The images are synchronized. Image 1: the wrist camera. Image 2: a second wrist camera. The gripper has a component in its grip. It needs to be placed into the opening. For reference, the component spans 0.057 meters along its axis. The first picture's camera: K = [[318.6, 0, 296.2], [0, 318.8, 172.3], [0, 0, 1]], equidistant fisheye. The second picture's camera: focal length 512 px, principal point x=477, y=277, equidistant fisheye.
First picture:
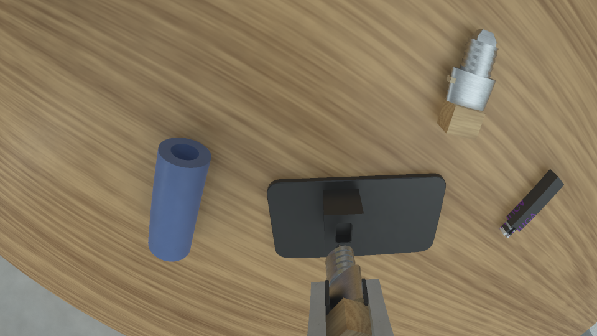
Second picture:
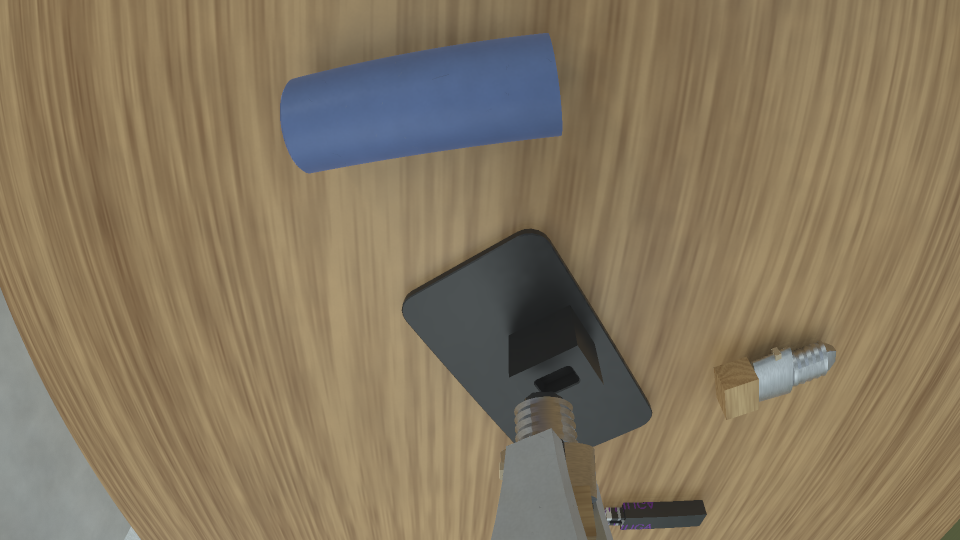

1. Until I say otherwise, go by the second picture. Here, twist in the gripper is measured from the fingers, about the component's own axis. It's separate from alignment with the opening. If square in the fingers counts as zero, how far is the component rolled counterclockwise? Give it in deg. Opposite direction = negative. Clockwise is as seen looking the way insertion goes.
-30

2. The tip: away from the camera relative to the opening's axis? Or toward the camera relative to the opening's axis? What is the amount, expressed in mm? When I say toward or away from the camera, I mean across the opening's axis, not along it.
1 mm toward

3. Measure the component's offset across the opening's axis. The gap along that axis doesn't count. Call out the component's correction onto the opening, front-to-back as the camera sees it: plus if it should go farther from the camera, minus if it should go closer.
+1 mm

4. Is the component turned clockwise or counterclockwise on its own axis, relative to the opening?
Clockwise

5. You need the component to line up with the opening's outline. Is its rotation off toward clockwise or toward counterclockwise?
It's off toward clockwise.

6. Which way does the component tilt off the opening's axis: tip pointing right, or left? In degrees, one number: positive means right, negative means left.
-1

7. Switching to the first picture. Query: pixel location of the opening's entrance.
x=343, y=233

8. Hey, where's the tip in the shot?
x=338, y=249

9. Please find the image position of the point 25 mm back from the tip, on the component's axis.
x=342, y=285

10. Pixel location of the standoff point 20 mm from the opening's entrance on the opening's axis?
x=346, y=259

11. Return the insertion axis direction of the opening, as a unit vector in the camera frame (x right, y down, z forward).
[0.05, -0.50, 0.86]

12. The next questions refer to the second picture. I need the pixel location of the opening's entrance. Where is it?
x=557, y=381

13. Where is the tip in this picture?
x=542, y=396

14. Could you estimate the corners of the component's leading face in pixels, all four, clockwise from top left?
x=532, y=392, x=553, y=391, x=552, y=399, x=531, y=400

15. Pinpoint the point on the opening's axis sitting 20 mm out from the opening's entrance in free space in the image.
x=561, y=424

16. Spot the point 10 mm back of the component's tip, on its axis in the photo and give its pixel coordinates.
x=544, y=418

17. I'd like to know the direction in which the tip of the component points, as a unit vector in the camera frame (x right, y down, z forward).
[0.03, -0.53, 0.85]

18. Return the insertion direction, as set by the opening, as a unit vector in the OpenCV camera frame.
[0.05, -0.50, 0.86]

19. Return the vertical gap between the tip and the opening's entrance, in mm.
8

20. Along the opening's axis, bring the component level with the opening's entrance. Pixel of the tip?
x=541, y=380

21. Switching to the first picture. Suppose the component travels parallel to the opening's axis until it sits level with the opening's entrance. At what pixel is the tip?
x=337, y=239
